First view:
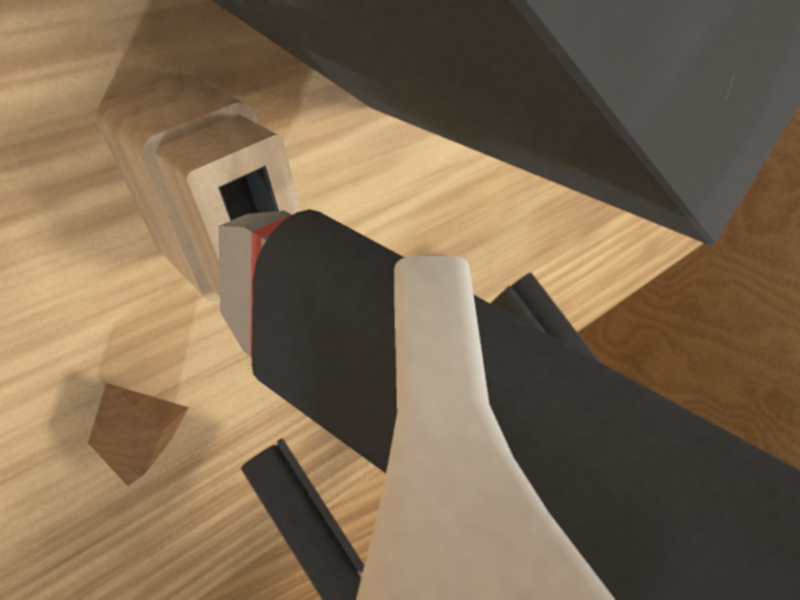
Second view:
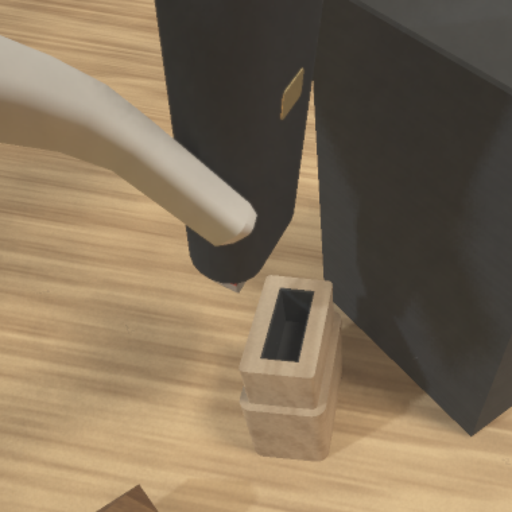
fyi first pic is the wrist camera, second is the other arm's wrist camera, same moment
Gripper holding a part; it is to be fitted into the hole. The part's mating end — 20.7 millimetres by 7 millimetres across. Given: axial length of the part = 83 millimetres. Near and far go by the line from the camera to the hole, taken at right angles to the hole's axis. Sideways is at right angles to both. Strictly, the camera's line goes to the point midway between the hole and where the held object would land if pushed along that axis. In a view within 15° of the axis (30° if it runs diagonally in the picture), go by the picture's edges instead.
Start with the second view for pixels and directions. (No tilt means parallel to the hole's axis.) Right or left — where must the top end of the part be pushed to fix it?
It must be pushed to the left.
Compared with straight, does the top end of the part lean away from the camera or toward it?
toward
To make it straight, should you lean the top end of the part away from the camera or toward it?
away
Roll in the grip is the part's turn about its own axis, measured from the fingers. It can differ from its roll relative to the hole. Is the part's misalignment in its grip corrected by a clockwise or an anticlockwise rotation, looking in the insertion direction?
Anticlockwise
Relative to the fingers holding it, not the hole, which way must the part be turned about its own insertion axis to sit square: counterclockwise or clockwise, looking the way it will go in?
Counterclockwise
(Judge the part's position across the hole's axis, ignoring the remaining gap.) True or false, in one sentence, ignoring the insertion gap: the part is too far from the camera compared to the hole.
True, it is too far from the camera.
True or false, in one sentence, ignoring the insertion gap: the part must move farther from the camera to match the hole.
False, it must not move farther from the camera.
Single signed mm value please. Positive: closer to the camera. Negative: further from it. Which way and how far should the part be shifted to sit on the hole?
8
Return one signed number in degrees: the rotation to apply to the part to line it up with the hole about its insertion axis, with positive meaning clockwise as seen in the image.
-14
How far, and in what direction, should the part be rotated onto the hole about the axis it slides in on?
14 degrees counterclockwise
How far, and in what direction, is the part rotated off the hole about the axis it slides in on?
14 degrees clockwise
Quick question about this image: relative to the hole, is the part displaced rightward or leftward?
It's displaced leftward.
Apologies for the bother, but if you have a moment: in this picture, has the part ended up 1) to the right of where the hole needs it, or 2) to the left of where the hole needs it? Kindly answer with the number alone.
2
